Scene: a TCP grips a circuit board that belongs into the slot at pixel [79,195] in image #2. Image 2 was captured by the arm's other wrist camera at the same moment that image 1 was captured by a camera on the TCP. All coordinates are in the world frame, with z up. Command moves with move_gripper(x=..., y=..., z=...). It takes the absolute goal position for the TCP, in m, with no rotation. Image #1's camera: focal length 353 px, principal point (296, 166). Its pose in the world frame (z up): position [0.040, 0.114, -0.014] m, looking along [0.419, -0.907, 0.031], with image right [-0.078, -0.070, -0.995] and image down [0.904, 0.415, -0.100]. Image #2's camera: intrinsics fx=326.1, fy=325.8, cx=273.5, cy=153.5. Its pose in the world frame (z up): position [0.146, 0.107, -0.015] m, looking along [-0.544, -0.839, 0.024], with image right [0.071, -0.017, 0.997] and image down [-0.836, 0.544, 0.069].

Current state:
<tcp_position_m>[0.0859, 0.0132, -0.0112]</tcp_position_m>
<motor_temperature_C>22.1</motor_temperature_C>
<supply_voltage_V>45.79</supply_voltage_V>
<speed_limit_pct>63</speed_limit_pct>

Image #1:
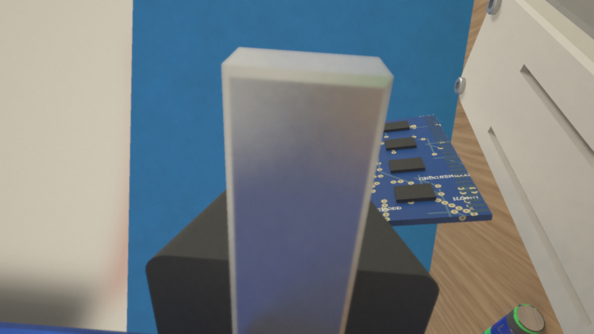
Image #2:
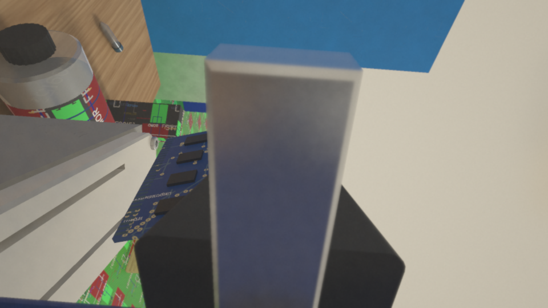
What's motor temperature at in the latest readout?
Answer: 22.1 C
